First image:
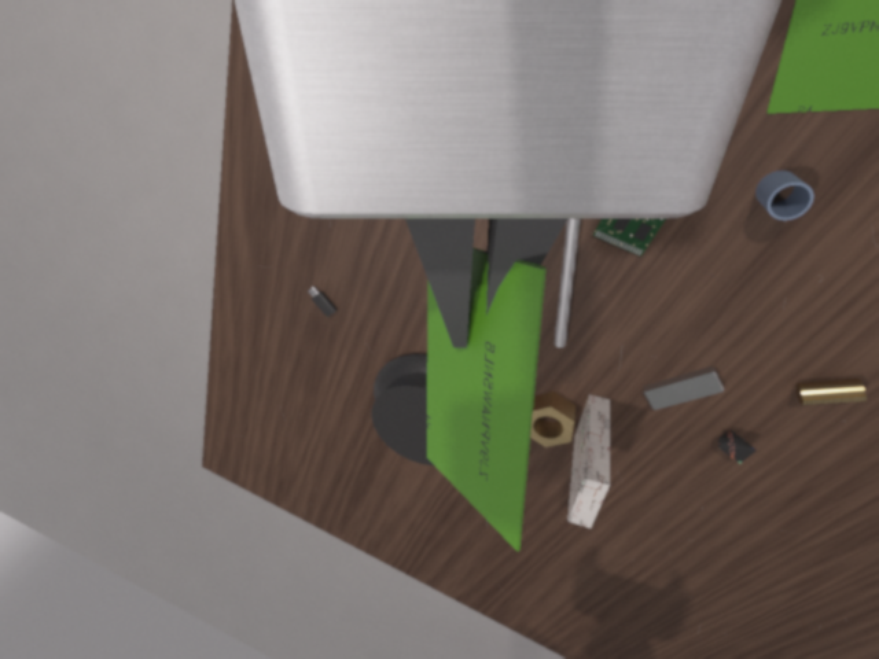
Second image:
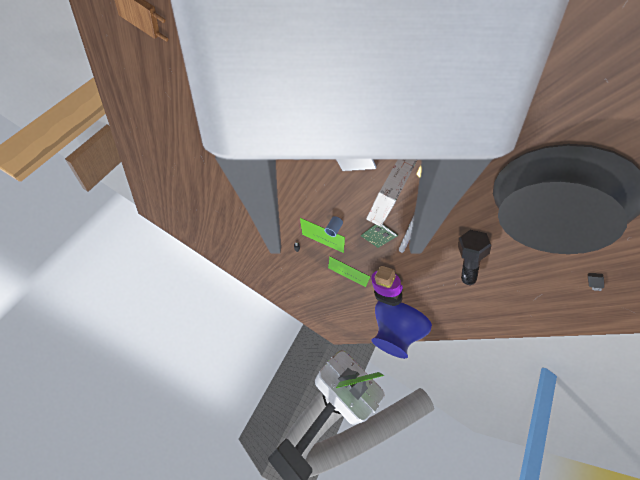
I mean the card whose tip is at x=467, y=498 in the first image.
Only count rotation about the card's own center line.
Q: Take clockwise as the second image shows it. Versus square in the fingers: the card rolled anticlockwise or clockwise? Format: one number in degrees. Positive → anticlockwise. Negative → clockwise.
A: -31.3
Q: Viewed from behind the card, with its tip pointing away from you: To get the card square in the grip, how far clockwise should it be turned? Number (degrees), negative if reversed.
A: 31.3
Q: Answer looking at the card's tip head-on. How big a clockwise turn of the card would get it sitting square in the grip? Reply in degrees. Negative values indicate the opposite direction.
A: -31.3
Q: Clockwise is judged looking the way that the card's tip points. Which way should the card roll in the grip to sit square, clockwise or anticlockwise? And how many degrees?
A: clockwise, 31.3°
